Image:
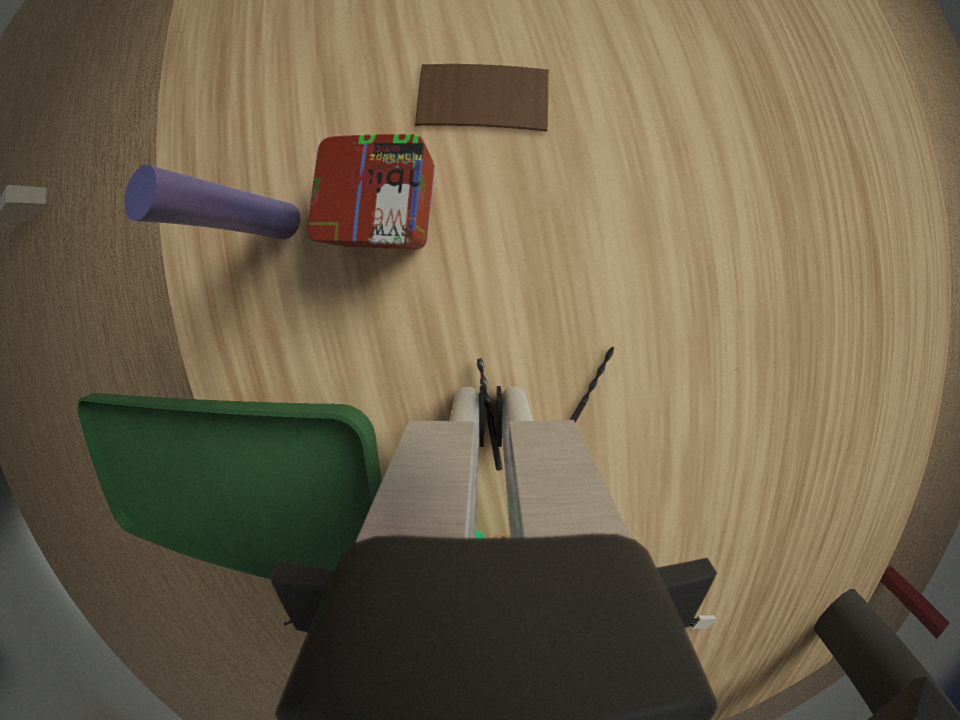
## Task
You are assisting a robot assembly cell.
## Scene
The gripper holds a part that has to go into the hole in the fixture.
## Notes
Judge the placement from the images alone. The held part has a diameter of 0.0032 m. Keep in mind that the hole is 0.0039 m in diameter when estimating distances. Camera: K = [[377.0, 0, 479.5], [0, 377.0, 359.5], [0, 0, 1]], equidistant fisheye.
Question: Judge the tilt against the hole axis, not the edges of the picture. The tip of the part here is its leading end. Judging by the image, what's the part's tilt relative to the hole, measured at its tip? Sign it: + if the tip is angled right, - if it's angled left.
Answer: 8°

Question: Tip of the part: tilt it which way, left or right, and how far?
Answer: 8° to the left

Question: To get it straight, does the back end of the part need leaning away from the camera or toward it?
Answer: Toward the camera

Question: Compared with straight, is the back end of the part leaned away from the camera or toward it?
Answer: Away from the camera

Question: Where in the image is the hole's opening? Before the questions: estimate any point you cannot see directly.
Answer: (501, 538)

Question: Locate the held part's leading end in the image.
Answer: (499, 469)

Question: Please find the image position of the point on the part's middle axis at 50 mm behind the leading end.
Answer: (479, 360)

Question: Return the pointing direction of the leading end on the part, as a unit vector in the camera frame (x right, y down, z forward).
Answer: [0.18, 0.98, 0.03]

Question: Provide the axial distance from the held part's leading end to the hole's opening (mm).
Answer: 40.6 mm

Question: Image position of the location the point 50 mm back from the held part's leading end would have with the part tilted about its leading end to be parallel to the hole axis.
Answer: (496, 361)

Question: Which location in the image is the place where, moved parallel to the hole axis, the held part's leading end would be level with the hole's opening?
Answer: (501, 538)

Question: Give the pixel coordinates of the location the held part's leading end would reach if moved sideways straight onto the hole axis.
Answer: (500, 469)
